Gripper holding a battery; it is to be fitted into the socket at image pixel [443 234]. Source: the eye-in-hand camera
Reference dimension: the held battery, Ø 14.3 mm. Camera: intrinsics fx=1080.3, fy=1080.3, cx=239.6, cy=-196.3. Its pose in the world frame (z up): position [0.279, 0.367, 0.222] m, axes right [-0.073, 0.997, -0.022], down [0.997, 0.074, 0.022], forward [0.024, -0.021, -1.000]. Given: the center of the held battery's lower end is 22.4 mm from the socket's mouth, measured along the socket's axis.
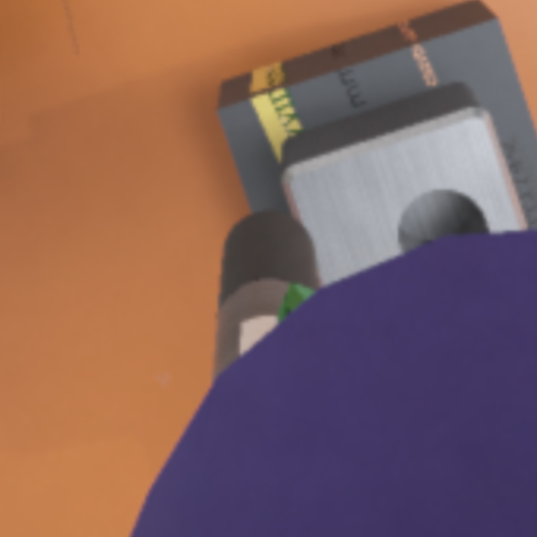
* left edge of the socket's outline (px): [398, 243]
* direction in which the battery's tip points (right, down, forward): [0.02, -0.06, 1.00]
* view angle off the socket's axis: 24°
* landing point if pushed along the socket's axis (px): [268, 198]
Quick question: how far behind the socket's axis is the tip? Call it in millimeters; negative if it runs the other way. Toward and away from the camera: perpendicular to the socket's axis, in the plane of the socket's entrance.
-12.1
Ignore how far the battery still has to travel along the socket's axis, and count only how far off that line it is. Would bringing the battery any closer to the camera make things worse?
Yes
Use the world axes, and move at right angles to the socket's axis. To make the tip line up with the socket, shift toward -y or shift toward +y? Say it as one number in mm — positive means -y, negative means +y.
-30.6
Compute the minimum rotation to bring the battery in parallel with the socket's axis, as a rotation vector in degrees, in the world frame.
[0, -2, 0]
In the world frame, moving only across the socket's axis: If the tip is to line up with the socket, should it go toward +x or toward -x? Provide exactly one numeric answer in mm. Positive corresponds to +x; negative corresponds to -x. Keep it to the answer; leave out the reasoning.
+3.8
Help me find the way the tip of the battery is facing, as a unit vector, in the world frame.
[-0.03, 0.00, -1.00]
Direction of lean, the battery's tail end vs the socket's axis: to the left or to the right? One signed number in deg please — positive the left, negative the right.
0
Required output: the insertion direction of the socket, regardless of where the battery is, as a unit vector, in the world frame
[0.00, 0.00, -1.00]
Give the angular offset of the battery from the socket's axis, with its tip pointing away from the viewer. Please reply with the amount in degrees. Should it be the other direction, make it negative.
-2
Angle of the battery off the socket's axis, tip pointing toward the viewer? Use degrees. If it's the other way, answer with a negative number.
+2
